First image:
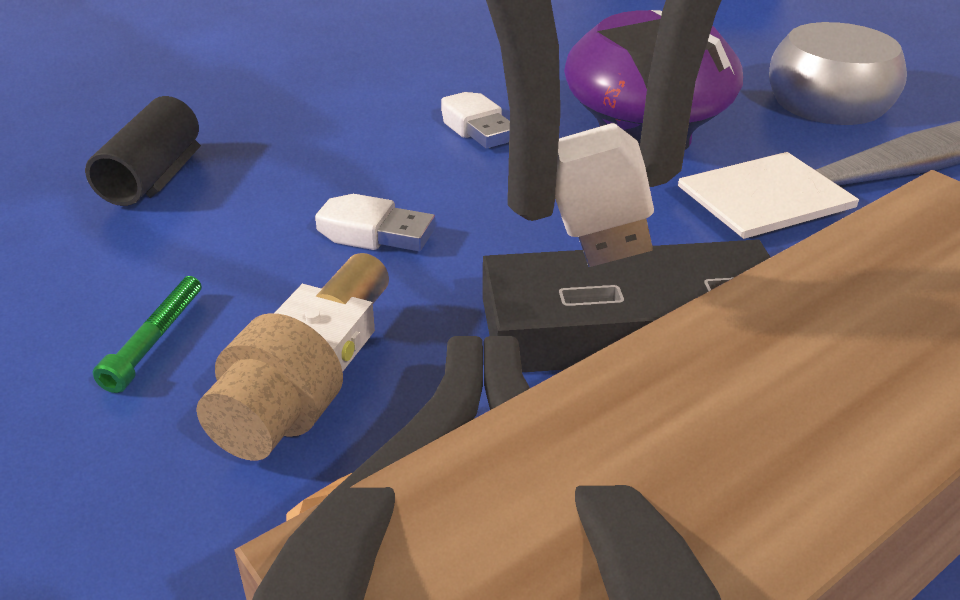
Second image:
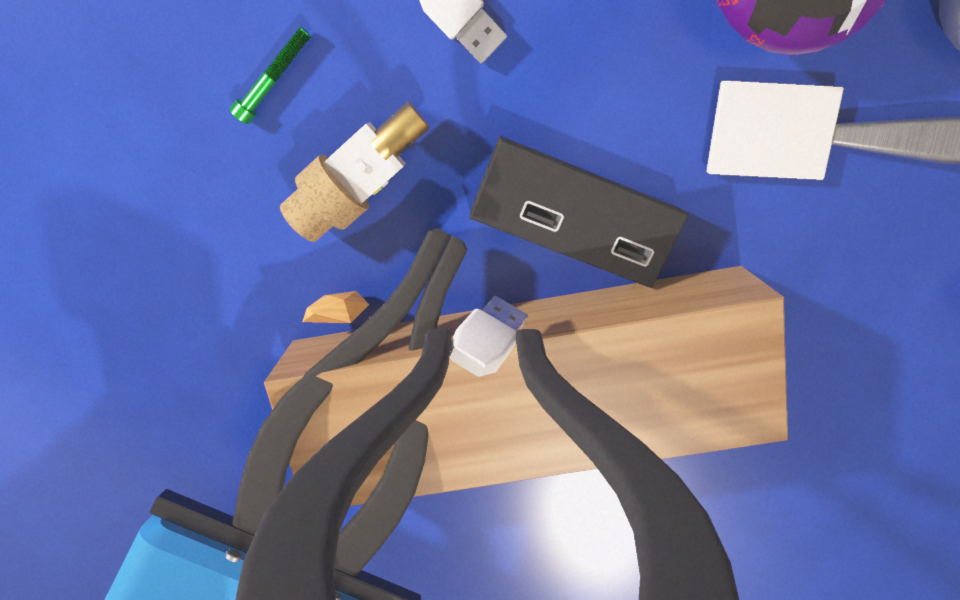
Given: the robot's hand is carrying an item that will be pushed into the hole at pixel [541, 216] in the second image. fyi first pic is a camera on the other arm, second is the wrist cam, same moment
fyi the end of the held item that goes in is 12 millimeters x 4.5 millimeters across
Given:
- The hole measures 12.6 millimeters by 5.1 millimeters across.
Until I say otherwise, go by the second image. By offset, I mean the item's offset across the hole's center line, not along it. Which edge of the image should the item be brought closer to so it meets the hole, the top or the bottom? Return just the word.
top

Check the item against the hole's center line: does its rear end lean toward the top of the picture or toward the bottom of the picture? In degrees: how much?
Down, 10°

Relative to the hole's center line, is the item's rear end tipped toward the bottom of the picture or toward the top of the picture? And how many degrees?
Down, 10°

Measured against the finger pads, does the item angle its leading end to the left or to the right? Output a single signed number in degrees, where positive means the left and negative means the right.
-24

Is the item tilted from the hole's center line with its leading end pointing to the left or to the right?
Right

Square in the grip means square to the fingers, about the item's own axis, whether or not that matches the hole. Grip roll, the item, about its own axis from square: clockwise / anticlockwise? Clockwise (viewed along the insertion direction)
Clockwise
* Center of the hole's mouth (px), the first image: [591, 295]
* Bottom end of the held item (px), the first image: [618, 249]
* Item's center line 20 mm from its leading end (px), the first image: [599, 182]
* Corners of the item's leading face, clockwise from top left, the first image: [584, 248], [648, 231], [653, 251], [588, 268]
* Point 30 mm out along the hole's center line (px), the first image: [603, 178]
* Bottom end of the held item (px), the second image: [509, 310]
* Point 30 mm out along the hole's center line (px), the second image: [550, 237]
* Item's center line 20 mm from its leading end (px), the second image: [482, 343]
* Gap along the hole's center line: 0.0298 m
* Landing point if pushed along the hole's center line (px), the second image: [505, 281]
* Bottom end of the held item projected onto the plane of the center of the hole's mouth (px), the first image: [603, 372]
